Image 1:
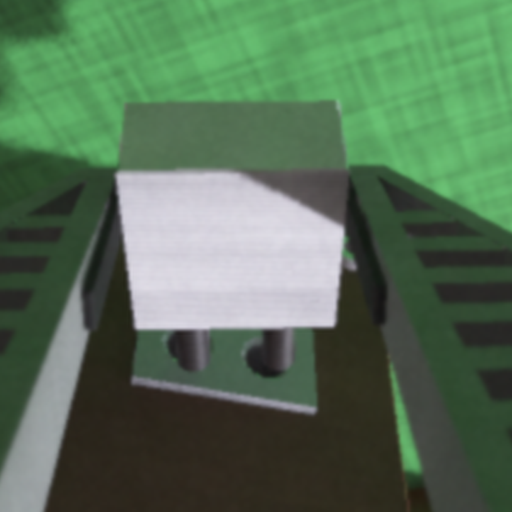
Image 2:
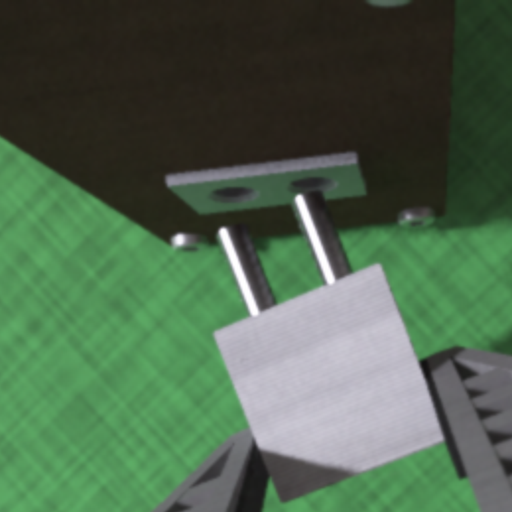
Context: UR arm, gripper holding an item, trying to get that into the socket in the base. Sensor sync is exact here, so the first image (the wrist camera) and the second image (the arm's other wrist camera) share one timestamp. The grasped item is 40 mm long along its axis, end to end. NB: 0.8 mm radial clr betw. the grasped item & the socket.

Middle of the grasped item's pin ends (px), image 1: (236, 358)
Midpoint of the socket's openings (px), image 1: (228, 351)
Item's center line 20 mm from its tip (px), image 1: (234, 257)
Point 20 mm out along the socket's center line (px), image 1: (267, 260)
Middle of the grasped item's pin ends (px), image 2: (269, 214)
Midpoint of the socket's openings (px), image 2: (272, 190)
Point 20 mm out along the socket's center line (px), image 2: (285, 324)
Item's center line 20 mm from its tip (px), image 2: (319, 344)
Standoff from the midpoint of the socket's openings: 5 mm
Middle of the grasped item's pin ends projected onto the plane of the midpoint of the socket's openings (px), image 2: (265, 180)
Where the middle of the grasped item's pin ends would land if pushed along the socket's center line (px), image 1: (226, 378)
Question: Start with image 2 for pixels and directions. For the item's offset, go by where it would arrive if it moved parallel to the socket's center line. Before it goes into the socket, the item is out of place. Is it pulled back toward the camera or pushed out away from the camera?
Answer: Pulled back
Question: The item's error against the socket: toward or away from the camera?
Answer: Toward
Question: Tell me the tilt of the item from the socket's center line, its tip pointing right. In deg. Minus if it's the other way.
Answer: -16
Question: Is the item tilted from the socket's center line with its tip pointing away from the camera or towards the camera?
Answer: Away
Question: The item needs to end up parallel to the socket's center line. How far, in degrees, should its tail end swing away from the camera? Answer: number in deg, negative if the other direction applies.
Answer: 3
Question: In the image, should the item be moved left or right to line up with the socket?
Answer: Right
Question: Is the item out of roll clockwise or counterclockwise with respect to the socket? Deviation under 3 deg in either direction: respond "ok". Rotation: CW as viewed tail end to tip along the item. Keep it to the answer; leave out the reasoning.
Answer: ok
